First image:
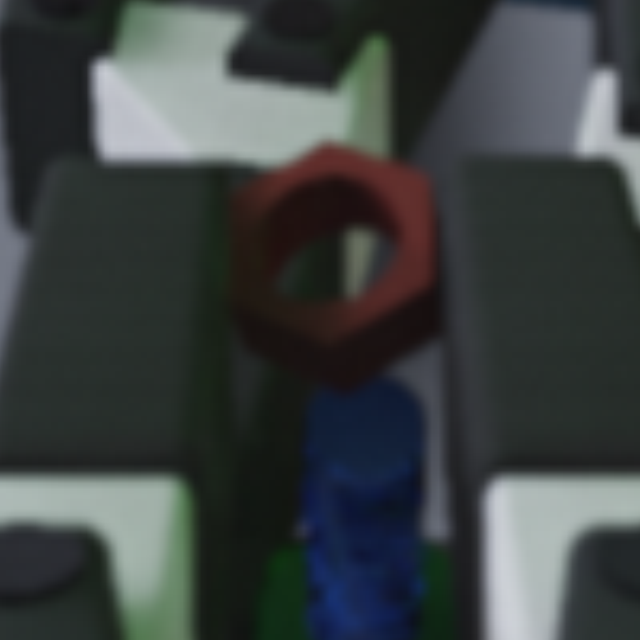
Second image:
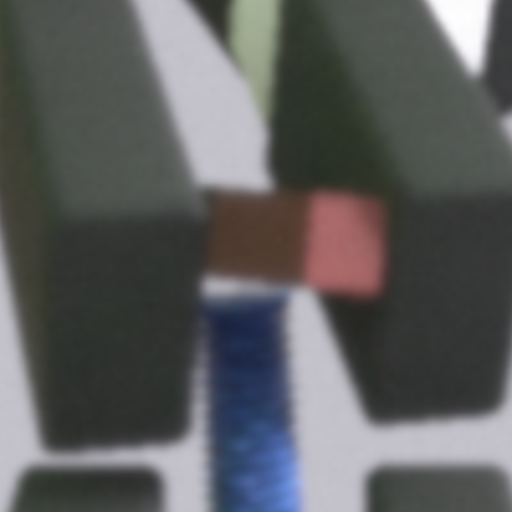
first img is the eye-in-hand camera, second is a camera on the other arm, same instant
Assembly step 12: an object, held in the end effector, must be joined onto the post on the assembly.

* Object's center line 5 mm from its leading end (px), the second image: [289, 194]
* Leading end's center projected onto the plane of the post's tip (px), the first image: [345, 304]
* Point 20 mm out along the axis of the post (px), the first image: [368, 175]

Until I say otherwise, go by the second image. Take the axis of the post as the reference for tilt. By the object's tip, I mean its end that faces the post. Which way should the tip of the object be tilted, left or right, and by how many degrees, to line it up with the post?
Right, 9 degrees

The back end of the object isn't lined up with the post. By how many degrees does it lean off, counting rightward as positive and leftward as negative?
+9°

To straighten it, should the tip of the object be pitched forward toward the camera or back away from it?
The tip should be pitched back away from the camera.

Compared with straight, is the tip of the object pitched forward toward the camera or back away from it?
The tip is pitched forward toward the camera.
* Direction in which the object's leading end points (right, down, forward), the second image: [-0.10, 0.99, -0.04]

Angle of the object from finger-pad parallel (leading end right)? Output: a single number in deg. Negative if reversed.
-9
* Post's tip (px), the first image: [366, 422]
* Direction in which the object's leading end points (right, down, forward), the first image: [0.18, 0.68, 0.71]
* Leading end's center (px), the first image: [345, 294]
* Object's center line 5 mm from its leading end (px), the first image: [328, 238]
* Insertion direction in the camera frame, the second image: [0.05, 1.00, 0.01]
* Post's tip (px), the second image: [242, 293]

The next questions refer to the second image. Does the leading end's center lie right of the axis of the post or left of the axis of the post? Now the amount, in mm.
Right, 2.2 mm

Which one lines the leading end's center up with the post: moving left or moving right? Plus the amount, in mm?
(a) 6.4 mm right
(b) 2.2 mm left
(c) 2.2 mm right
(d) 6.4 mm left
b

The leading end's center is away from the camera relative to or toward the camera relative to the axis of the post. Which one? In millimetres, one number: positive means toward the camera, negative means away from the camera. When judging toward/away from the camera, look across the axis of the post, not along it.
5.9

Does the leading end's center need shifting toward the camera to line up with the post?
No
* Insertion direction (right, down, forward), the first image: [0.02, 0.70, 0.72]
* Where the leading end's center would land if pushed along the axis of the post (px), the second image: [281, 300]
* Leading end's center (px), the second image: [280, 284]

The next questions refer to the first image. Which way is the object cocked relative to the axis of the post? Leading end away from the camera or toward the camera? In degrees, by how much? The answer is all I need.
Away, 1°

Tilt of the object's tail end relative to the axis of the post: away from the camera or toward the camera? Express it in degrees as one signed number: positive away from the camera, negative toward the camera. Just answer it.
-1

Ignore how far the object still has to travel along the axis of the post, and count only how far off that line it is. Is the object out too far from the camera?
Yes

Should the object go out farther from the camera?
No
